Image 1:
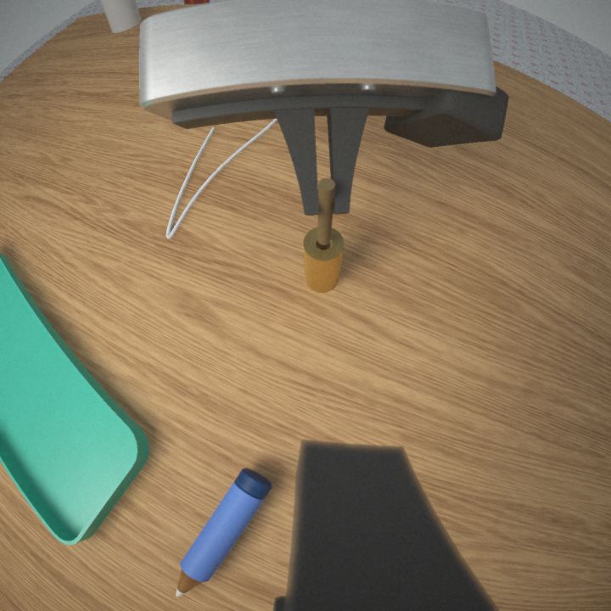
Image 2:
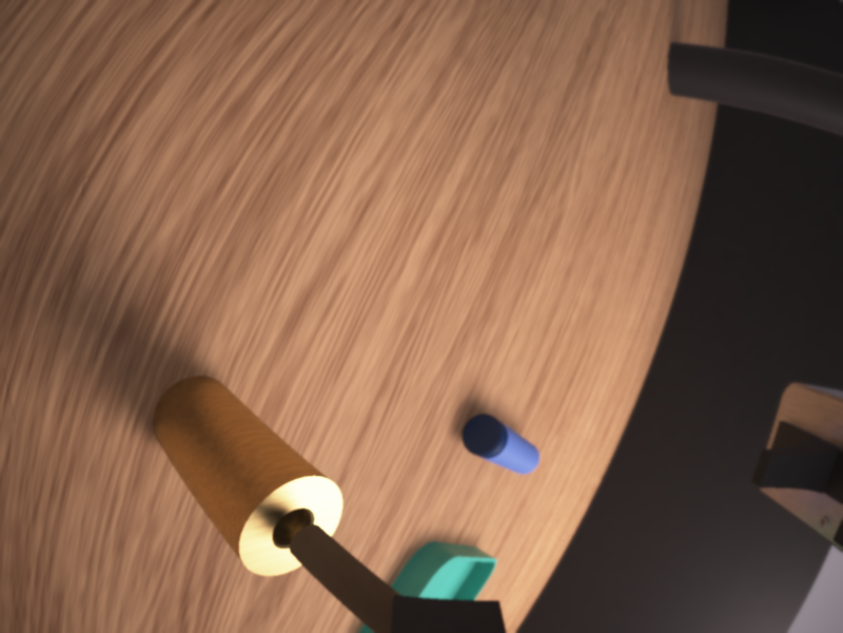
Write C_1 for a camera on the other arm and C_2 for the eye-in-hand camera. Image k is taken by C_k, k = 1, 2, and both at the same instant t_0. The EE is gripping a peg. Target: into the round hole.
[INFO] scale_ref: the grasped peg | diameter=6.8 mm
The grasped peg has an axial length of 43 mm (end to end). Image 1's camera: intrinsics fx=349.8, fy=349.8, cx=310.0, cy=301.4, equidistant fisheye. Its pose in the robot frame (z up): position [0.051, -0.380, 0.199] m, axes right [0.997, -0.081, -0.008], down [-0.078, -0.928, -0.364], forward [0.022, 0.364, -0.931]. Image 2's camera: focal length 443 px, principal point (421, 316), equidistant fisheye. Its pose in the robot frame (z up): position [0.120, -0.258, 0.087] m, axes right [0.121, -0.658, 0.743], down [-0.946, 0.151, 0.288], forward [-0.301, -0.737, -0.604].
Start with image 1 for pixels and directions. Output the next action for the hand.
It's lined up and straight, so slide it straight in.
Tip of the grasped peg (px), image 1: (324, 239)
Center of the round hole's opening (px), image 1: (323, 242)
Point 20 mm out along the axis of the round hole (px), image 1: (324, 221)
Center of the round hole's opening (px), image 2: (293, 528)
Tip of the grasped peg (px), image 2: (306, 540)
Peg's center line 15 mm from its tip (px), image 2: (369, 598)
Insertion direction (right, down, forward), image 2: [-0.74, -0.29, 0.60]
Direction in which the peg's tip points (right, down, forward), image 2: [-0.74, -0.29, 0.60]
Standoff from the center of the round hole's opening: 3.5 mm
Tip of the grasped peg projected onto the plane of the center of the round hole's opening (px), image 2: (293, 528)
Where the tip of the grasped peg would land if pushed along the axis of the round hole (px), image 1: (323, 242)
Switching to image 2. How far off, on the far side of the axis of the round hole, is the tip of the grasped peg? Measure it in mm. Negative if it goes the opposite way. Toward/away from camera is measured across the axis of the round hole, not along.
-0.1
